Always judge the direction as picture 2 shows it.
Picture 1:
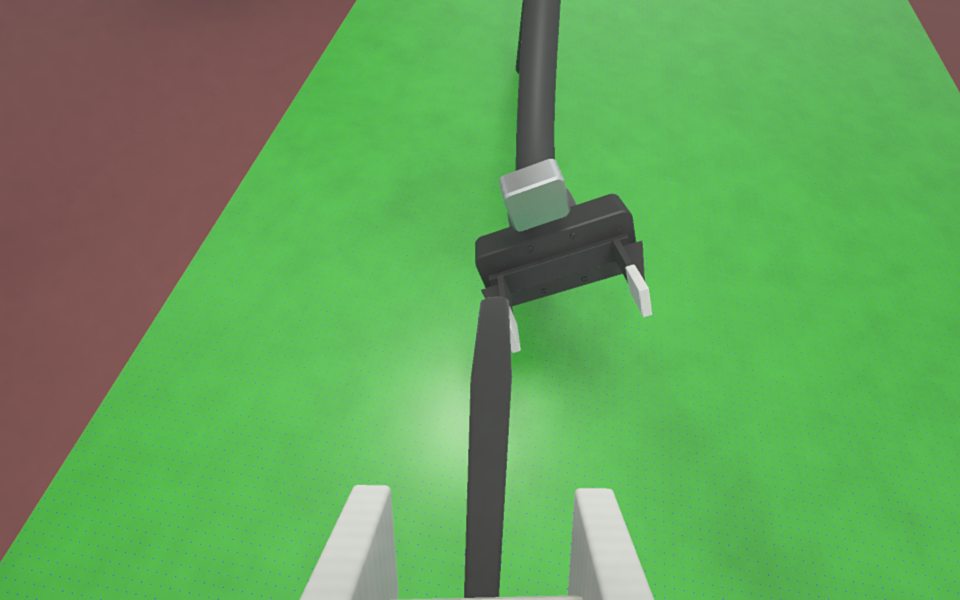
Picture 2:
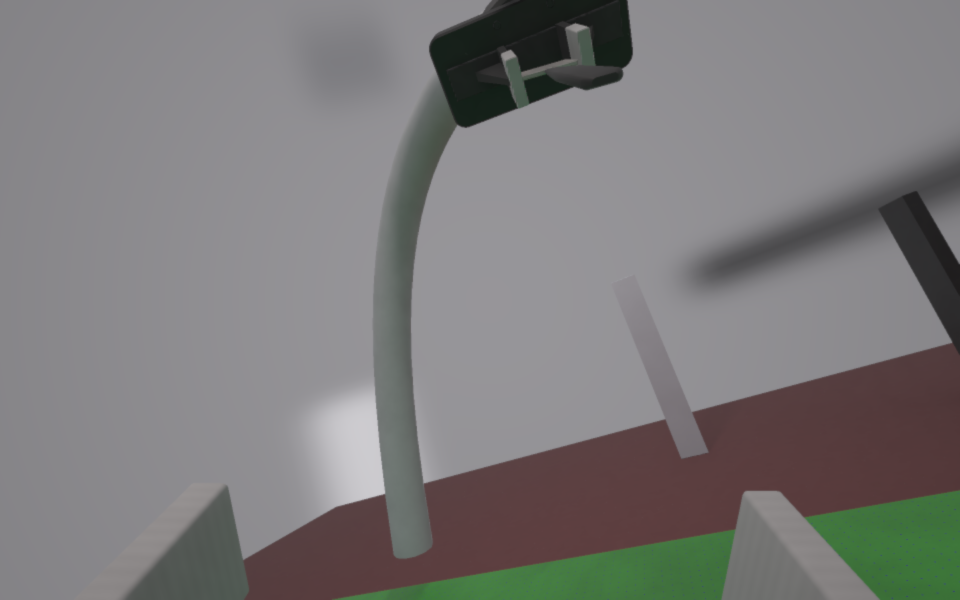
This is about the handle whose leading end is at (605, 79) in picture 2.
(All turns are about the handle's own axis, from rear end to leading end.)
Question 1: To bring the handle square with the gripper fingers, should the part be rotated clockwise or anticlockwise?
anticlockwise
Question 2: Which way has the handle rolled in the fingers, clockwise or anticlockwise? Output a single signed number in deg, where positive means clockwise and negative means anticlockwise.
5
